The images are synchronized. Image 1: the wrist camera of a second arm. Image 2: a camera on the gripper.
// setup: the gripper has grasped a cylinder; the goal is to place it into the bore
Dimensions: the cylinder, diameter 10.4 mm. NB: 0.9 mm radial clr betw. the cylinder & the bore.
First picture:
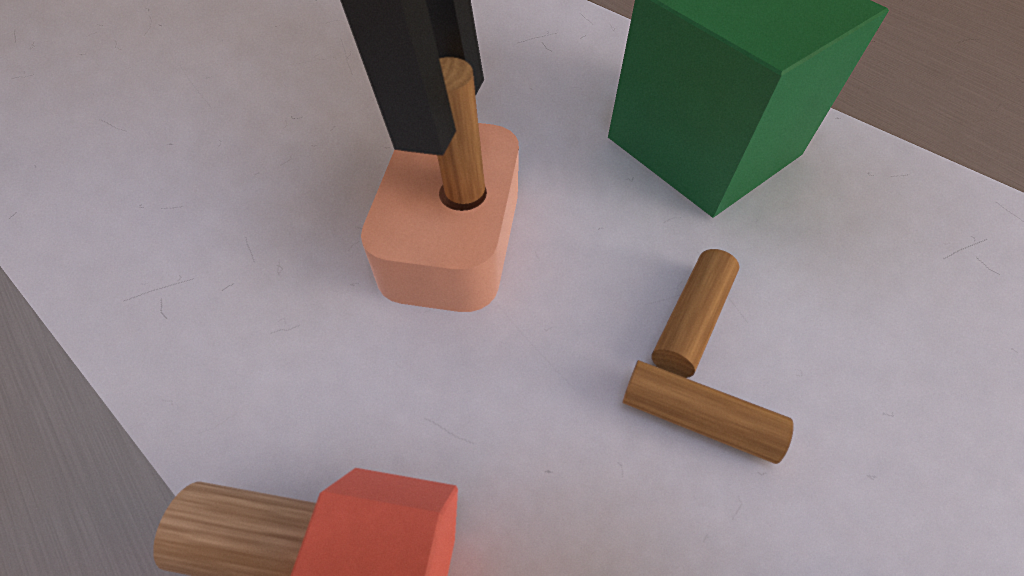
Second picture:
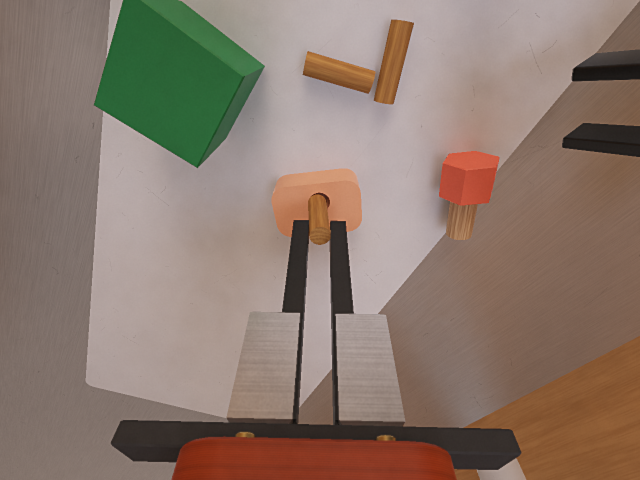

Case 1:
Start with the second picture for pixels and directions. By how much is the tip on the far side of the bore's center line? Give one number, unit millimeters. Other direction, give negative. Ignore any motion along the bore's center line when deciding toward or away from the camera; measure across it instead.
0
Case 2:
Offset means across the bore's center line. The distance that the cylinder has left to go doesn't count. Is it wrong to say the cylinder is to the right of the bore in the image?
Yes
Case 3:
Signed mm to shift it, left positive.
-1 mm
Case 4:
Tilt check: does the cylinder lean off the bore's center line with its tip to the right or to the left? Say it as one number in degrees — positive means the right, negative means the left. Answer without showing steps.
-3
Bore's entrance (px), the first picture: [462, 192]
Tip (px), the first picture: [464, 187]
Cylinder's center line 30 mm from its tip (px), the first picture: [449, 89]
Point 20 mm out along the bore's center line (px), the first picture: [456, 129]
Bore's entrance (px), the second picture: [319, 202]
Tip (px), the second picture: [317, 202]
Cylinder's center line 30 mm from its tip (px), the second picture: [319, 231]
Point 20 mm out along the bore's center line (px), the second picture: [319, 219]
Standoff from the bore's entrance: 0 mm
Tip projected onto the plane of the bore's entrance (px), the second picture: [317, 202]
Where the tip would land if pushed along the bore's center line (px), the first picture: [464, 189]
